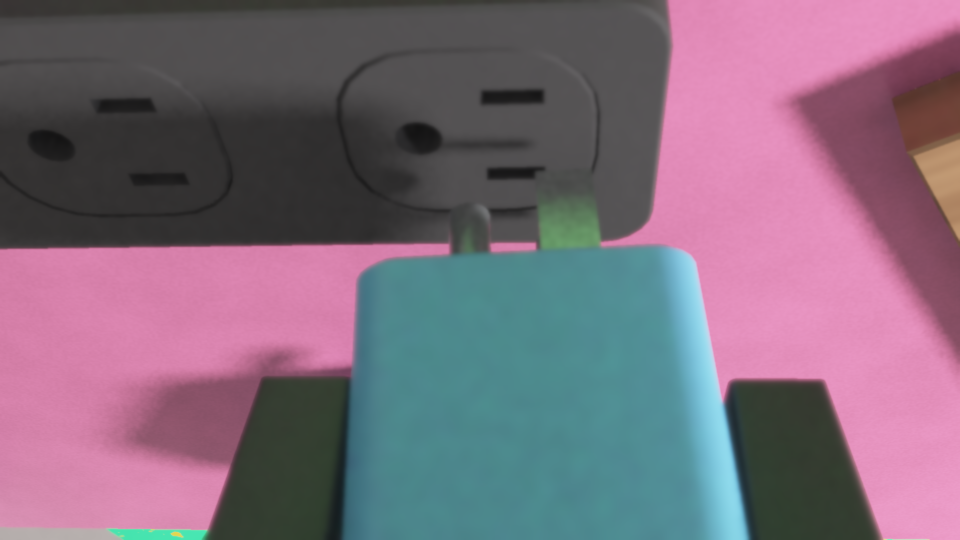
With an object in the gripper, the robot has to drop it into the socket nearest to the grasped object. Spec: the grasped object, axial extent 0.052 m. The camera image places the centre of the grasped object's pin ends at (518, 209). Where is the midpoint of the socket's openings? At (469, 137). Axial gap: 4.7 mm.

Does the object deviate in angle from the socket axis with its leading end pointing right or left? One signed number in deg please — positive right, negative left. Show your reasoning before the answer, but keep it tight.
Leading end at (518, 209)
30 mm back along its center line: (533, 440)
If it were straight, that would be at (515, 441)
The difference has a component of 17.9 px right
At about 9.91 px/mm, that's 17.9 / 9.91 = 1.8 mm
Its rear end leans asin(1.8 / 30) = 3° that way, so its leading end points left
Answer: -3

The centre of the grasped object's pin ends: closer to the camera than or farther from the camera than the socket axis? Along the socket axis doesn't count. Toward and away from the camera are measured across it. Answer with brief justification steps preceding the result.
Leading end at (518, 209), socket at (469, 137)
Gap along the axis ≈ 4.7 mm
Pushed straight in, it lands at (518, 179)
Its miss has a component of 40.5 px farther from the camera
Scale that way ≈ 5.67 px/mm
Offset = 40.5 / 5.67 = 7.1 mm
Answer: farther

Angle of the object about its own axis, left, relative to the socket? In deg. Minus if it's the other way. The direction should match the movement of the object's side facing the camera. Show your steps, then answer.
Across its leading end, its midline runs from (449, 213) to (588, 206)
Matched to the socket, that would run from (449, 214) to (588, 205)
So it's rolled about 1° right
Answer: -1
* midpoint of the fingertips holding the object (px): (538, 425)
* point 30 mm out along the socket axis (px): (458, 363)
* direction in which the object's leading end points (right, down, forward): [-0.03, -0.81, 0.59]
